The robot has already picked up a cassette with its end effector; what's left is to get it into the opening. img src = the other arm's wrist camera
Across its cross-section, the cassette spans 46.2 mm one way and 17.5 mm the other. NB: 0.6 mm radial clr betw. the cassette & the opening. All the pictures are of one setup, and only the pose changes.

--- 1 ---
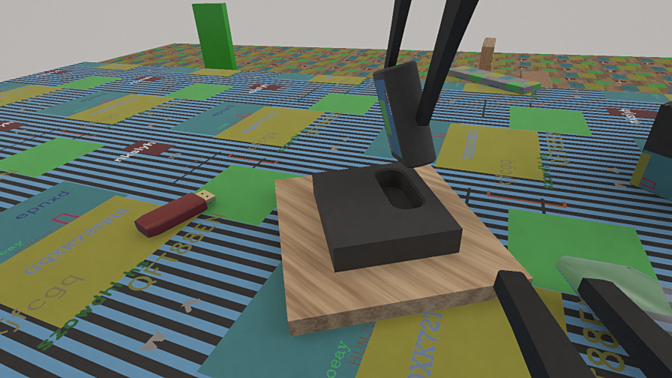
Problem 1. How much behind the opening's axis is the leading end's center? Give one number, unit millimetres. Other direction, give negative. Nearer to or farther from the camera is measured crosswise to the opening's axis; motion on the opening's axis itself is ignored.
2.7

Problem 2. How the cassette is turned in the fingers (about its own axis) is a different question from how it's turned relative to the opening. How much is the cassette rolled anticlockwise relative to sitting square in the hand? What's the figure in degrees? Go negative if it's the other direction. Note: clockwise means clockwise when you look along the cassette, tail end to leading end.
0

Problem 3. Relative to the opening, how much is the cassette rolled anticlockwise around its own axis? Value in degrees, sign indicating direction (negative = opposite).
-4

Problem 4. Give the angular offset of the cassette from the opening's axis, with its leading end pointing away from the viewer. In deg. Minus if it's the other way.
-12

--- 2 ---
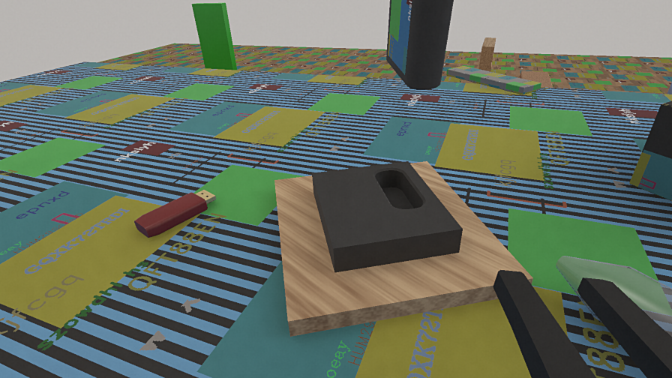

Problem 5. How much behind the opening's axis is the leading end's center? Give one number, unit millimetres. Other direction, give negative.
3.9

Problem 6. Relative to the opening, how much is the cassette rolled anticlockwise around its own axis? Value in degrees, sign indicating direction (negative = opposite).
-1

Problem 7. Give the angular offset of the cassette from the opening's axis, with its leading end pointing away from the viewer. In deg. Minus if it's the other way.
8

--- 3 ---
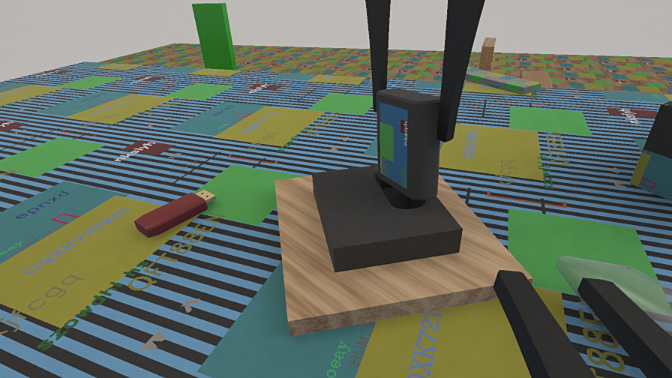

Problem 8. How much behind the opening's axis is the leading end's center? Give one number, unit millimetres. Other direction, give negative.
-4.5

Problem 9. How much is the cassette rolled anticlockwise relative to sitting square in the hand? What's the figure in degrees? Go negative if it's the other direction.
-8

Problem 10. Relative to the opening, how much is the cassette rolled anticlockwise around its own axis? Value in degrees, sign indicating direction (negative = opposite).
13

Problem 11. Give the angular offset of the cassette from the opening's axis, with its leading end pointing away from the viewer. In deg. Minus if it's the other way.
-6
